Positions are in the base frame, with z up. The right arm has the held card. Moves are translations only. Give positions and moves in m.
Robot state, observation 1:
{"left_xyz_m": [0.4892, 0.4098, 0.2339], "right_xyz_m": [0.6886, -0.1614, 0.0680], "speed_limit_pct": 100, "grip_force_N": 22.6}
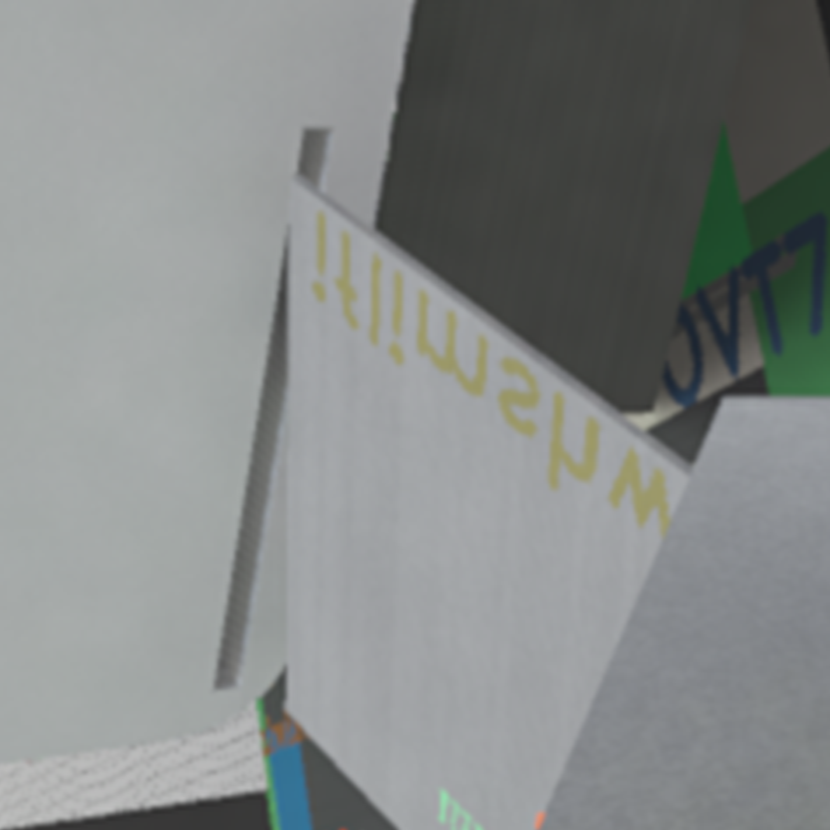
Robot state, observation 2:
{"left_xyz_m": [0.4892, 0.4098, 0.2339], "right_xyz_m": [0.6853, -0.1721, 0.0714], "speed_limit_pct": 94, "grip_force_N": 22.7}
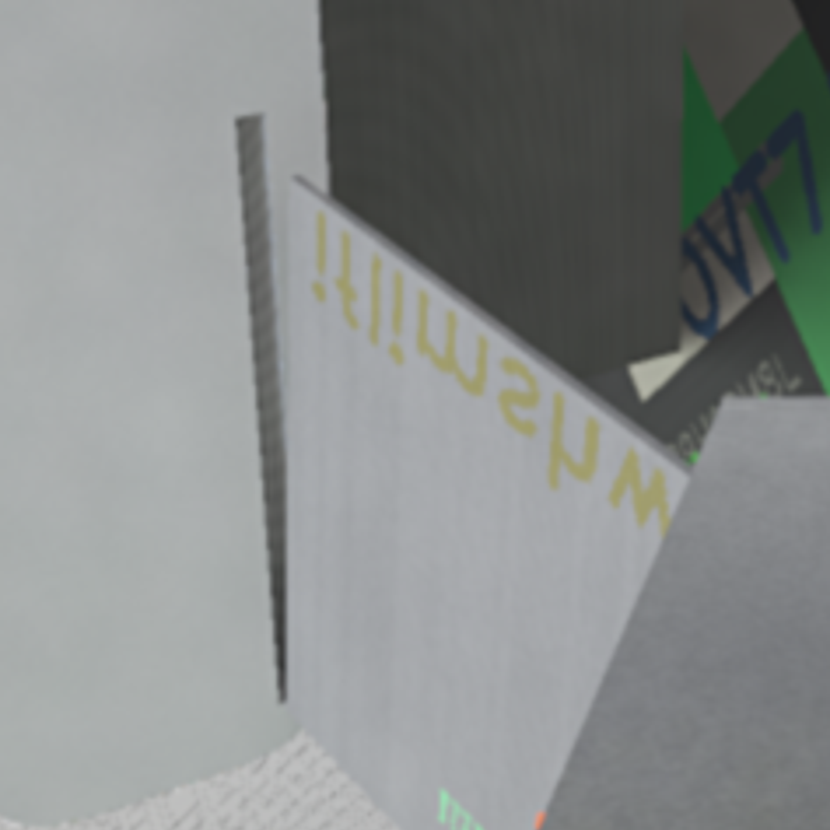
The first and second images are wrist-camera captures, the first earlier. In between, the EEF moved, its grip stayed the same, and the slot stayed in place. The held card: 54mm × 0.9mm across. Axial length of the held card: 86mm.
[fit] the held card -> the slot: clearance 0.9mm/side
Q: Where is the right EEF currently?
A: [0.6853, -0.1721, 0.0714]

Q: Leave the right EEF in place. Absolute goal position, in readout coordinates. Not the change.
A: [0.6853, -0.1721, 0.0714]
